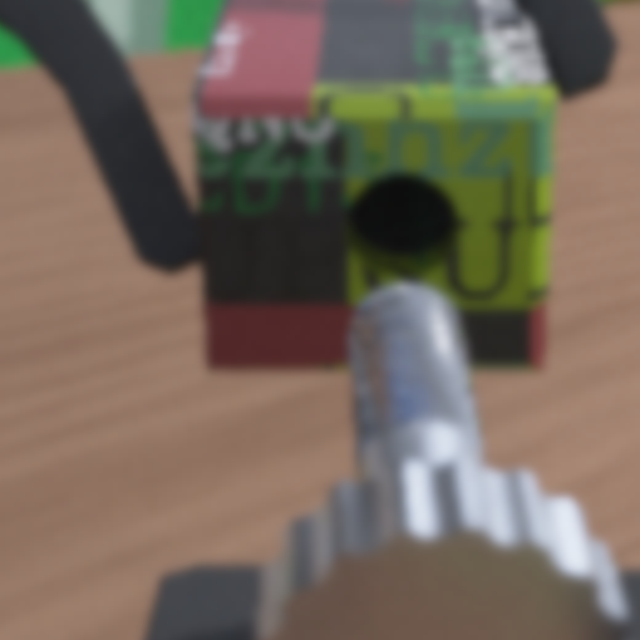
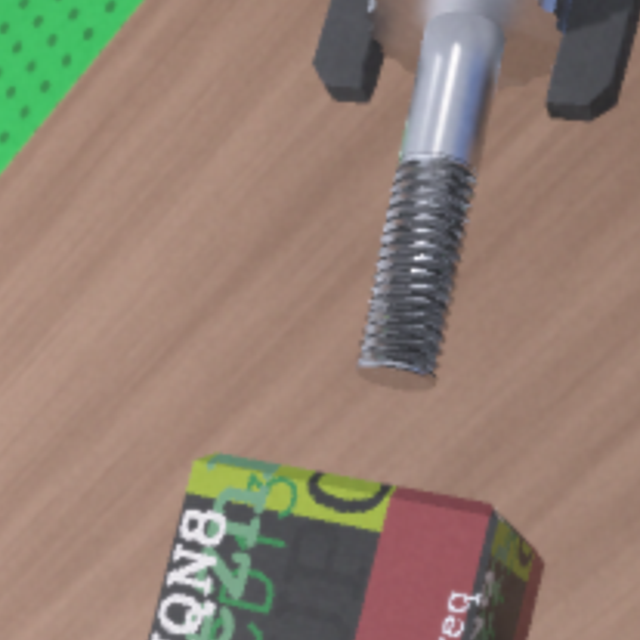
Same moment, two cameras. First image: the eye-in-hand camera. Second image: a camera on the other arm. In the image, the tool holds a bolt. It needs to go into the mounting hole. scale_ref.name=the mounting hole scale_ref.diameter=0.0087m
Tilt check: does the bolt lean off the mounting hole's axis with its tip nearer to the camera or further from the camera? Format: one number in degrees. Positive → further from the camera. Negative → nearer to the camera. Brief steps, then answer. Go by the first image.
If it were straight, the bolt would be seen about 26° from end-on
It's seen about 26° from end-on
Its back end leans 26 - 26 = 0°
Answer: 0
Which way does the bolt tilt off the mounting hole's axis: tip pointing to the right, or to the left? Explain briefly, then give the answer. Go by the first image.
Tip at (405, 333)
30 mm back along its center line: (431, 571)
If it were straight, that would be at (409, 571)
The difference has a component of 22.3 px to the right
At about 18.35 px/mm, that's 22.3 / 18.35 = 1.2 mm
Its back end leans asin(1.2 / 30) = 2° that way, so its tip points to the left
Answer: left
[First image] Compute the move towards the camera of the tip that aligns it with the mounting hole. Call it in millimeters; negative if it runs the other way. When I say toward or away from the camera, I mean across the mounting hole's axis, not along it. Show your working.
The first image: tip at (405, 333), mounting hole at (402, 226)
The second image: tip at (395, 379), mounting hole at (356, 493)
Let g be the gap along the axis, d the offset away from the first image's camera, and s the offset to the right in the first image
s ≈ 0.1 mm
In the first image it looks 7.4 mm out along the axis: 0.38 g + 0.93 d = 7.4
In the second image it looks 11.2 mm out along the axis: 0.99 g - 0.13 d - 0.05 s = 11.2
Solving: g = 11.7 mm, d = 3.2 mm
Answer: 3.2
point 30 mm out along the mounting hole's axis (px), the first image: (404, 416)
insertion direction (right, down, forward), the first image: [-0.02, -0.45, 0.89]
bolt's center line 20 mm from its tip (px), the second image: (436, 175)
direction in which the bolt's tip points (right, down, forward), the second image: [-0.20, 0.98, -0.09]
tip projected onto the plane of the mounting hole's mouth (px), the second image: (365, 500)
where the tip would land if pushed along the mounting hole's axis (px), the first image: (404, 266)
